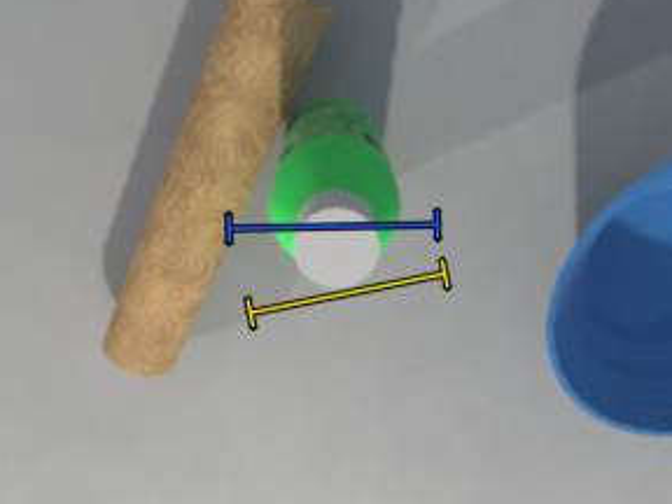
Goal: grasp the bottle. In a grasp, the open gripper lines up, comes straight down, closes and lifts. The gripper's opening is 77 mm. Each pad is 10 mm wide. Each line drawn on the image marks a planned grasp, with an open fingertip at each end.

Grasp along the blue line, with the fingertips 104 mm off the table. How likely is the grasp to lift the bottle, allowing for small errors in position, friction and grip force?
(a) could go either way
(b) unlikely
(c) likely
c
